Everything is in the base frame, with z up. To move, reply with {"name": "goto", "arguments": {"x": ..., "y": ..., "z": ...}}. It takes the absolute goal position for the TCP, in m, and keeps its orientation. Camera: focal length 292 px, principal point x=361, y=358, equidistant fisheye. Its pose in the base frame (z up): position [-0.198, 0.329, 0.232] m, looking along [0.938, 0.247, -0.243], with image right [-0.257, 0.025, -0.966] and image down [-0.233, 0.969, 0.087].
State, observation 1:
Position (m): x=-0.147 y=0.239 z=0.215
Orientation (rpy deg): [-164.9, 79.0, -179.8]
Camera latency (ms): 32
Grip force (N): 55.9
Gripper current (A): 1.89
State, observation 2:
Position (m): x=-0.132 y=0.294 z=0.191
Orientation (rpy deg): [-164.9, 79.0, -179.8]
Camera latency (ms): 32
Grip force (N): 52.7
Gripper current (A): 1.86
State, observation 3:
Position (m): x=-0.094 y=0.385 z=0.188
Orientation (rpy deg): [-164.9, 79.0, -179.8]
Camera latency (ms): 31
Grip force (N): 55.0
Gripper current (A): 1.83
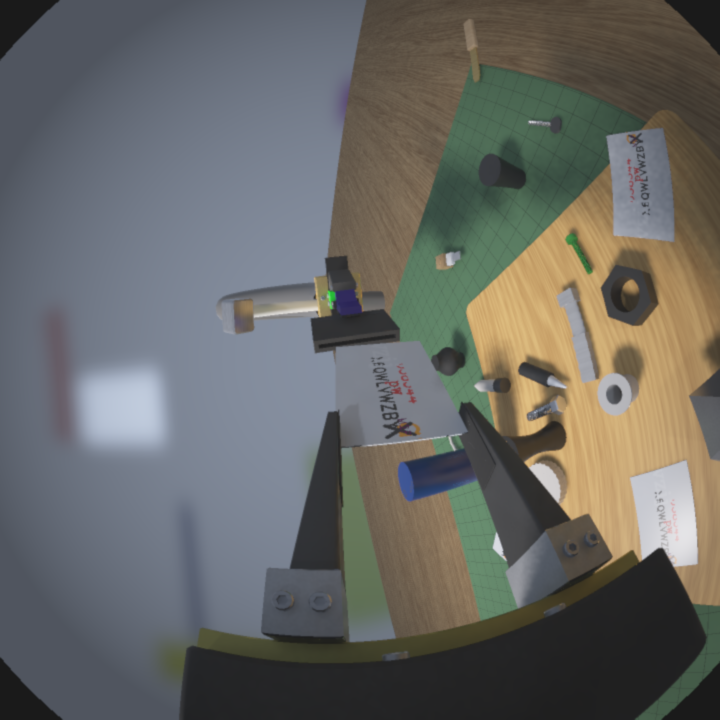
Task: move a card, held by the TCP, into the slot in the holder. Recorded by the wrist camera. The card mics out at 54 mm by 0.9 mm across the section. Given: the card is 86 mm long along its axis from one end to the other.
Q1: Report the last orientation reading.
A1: [-164.9, 79.0, -179.8]

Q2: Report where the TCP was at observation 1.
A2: x=-0.147 y=0.239 z=0.215

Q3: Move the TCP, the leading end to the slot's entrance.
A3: {"name": "goto", "arguments": {"x": -0.069, "y": 0.387, "z": 0.195}}

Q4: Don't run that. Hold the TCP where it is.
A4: {"name": "goto", "arguments": {"x": -0.094, "y": 0.385, "z": 0.188}}
